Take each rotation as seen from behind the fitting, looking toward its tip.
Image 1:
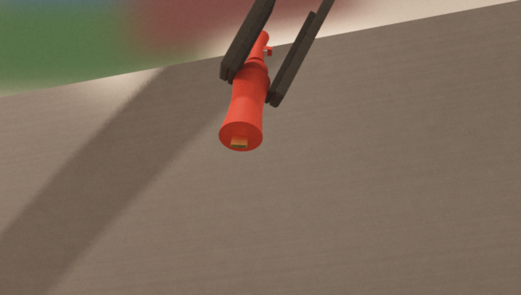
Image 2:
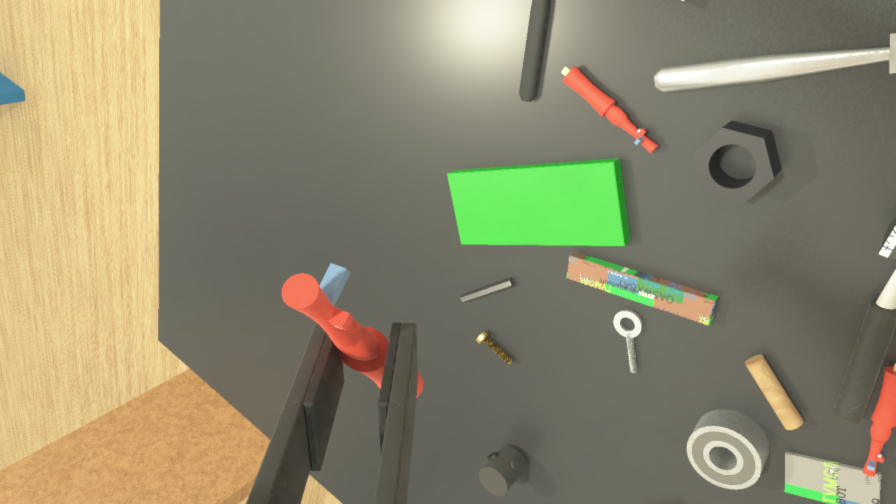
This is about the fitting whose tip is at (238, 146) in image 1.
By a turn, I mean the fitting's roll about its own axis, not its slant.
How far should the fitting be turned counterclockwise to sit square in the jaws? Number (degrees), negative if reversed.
23
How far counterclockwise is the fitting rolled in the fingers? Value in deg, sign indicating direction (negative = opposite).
-23
